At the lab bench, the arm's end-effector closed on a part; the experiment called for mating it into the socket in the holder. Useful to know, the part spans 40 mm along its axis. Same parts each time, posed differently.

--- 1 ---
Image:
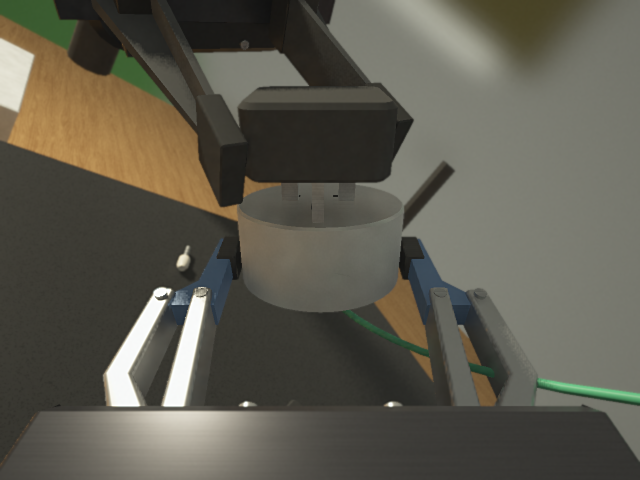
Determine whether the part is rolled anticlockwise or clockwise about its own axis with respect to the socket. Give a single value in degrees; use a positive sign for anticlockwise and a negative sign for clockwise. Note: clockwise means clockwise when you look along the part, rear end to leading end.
0
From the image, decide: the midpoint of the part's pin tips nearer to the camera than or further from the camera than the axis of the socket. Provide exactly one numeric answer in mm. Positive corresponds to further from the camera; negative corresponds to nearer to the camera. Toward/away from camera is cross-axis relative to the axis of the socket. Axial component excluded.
-26
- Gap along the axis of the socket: 4 mm

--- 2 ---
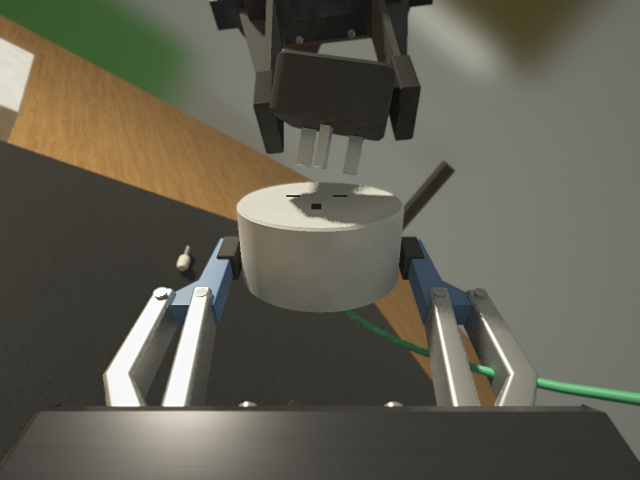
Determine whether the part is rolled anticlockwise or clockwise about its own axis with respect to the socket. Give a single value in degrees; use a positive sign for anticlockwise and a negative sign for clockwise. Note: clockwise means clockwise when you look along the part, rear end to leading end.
-11
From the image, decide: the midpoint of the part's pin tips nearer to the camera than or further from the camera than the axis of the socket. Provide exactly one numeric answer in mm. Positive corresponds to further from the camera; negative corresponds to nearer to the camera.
+2
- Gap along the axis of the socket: 14 mm

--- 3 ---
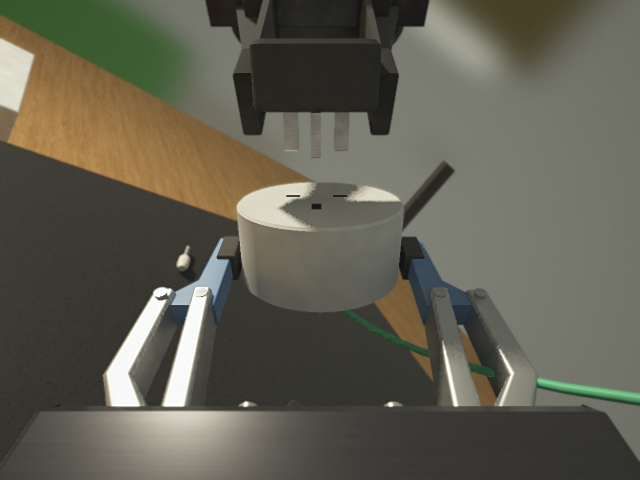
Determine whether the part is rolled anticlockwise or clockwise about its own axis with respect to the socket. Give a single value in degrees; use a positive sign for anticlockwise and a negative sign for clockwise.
0
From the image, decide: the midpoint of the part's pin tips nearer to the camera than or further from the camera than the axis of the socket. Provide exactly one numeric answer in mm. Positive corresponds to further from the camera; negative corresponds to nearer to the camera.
0
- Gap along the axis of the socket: 21 mm

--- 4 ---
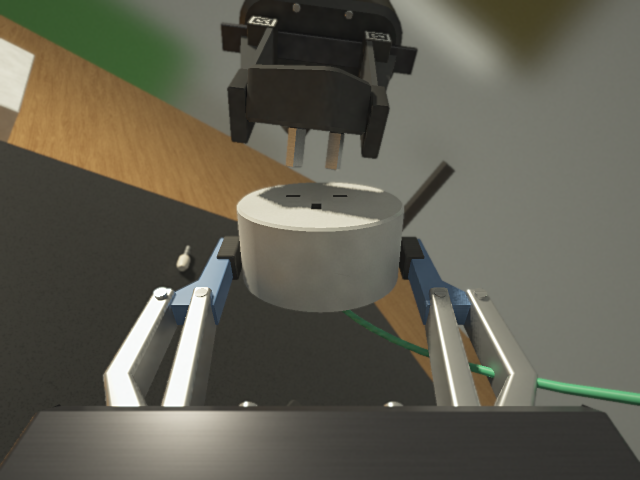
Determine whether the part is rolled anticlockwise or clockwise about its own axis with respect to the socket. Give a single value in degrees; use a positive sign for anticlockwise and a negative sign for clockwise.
-30
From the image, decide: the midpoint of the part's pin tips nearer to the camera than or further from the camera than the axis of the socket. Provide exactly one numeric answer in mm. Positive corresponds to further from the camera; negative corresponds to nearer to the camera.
+17
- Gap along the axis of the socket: 12 mm

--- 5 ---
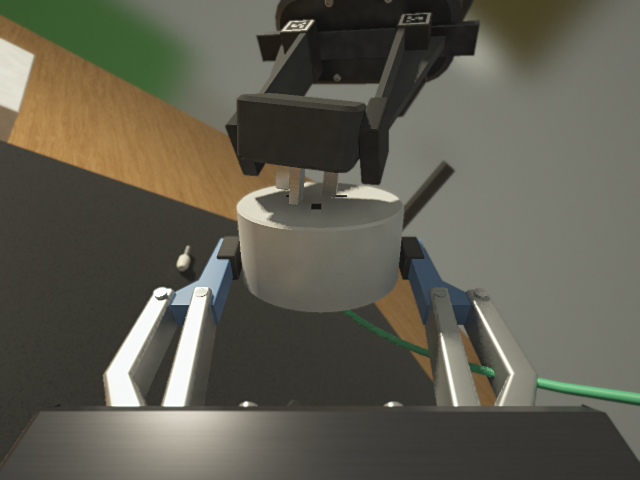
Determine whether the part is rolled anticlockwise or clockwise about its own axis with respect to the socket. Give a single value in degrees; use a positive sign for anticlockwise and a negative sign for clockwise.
-12
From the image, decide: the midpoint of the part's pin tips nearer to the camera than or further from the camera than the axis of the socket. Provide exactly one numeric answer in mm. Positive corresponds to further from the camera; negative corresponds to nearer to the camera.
-1
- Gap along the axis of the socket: 2 mm

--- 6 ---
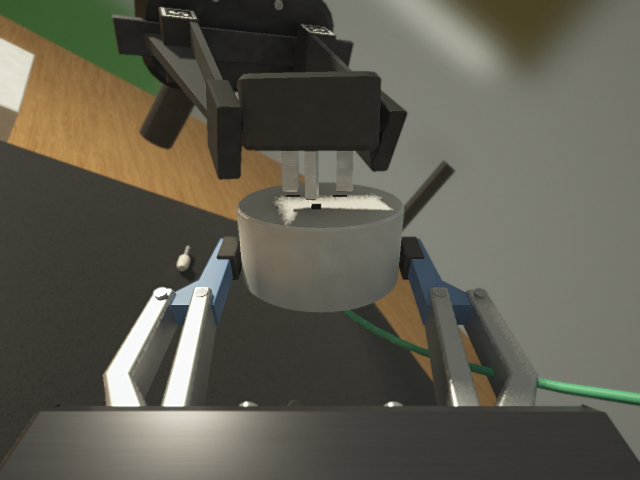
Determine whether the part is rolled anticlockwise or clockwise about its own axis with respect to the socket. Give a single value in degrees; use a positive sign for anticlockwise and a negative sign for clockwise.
-6
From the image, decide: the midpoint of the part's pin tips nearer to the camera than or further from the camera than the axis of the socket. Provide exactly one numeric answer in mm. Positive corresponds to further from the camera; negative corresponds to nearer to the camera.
-20
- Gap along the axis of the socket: 8 mm

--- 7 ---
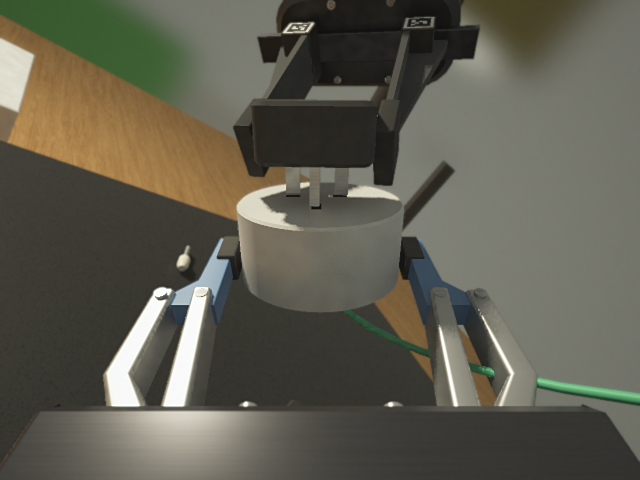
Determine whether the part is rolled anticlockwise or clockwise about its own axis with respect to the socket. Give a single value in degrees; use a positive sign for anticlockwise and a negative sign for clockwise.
-3
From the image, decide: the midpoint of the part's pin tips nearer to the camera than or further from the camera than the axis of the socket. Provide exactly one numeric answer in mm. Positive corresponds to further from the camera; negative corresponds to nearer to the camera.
-2
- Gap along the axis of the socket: 2 mm

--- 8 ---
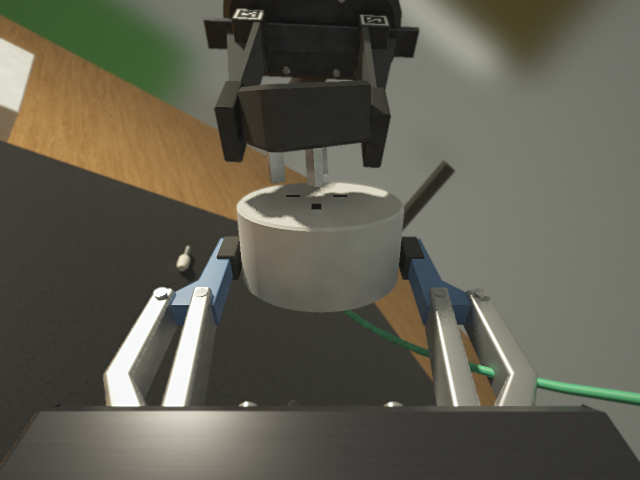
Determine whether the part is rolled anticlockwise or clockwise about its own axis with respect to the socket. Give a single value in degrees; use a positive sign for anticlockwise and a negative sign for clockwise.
+27
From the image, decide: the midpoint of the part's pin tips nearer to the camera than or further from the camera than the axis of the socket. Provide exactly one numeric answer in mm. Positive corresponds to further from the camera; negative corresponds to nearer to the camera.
+4
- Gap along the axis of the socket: 8 mm
